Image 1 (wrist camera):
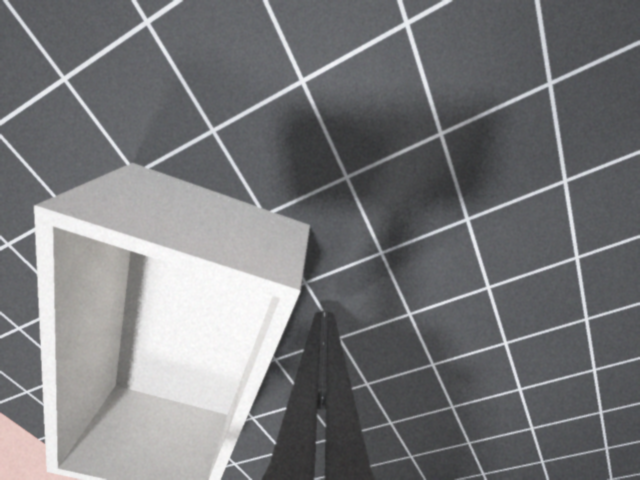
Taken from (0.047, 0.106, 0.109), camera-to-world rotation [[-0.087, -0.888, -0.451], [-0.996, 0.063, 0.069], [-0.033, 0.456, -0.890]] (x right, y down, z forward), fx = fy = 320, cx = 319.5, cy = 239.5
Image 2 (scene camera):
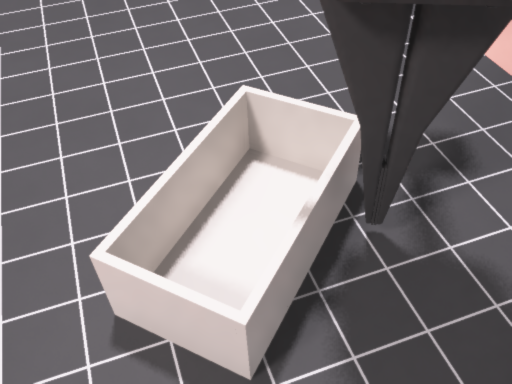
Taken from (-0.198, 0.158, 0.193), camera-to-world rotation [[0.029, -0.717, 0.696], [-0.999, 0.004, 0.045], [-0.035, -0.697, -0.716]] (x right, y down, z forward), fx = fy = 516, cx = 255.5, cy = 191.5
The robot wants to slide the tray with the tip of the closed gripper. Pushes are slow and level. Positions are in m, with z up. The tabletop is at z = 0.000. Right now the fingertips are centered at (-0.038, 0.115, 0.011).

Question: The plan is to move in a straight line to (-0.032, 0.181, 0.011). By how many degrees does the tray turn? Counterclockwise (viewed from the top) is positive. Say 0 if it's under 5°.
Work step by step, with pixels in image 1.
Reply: The push goes from (324, 319) to (157, 313).
In image 1, it goes mostly left.
The center of mass is at (179, 343). Projected to the push's height, it's at (184, 334).
The push's line passes above the center of mass.
Pushing left, above the center of mass, turns it counterclockwise.
Answer: 28

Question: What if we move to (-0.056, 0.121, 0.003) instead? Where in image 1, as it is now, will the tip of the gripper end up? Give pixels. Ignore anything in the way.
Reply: (315, 338)
